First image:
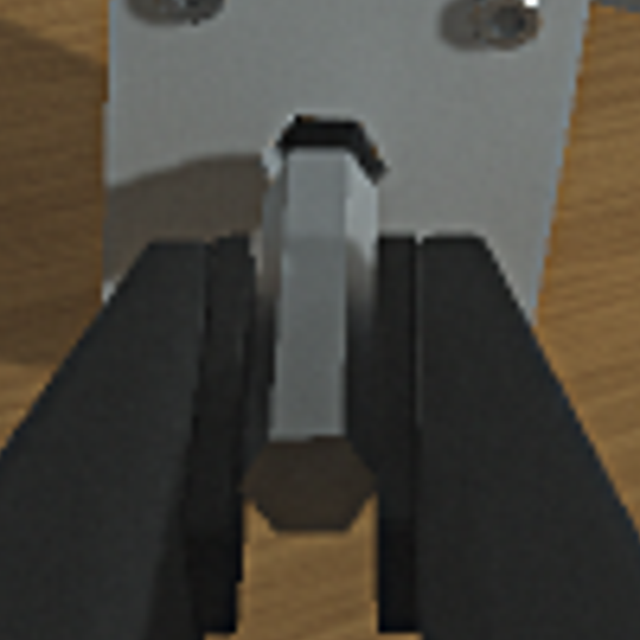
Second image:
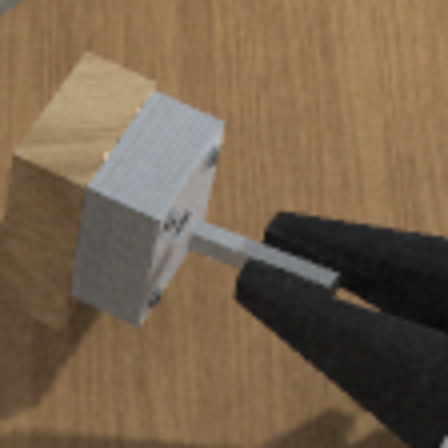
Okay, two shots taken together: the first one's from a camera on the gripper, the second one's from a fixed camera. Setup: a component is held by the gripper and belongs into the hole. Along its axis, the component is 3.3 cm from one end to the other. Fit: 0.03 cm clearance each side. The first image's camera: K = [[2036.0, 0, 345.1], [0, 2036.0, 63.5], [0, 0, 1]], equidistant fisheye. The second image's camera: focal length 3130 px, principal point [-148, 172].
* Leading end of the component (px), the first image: [321, 194]
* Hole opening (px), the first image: [322, 165]
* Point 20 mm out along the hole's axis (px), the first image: [313, 347]
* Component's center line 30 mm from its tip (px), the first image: [310, 456]
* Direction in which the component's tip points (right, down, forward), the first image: [0.01, -0.43, 0.90]
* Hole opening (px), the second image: [180, 228]
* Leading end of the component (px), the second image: [195, 235]
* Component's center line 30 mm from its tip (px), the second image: [322, 284]
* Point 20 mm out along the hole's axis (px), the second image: [263, 267]
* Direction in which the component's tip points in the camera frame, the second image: [-0.86, -0.35, 0.37]
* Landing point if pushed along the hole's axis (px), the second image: [180, 228]
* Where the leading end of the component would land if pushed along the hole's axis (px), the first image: [322, 164]
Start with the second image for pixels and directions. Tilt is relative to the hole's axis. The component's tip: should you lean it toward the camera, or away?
toward
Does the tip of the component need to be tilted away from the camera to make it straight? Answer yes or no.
no
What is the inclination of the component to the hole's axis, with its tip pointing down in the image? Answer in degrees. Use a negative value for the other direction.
4
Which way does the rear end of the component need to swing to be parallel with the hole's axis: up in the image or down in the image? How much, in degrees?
Down, 4 degrees
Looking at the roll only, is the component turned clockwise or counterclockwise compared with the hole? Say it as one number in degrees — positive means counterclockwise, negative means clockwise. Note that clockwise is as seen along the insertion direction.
7
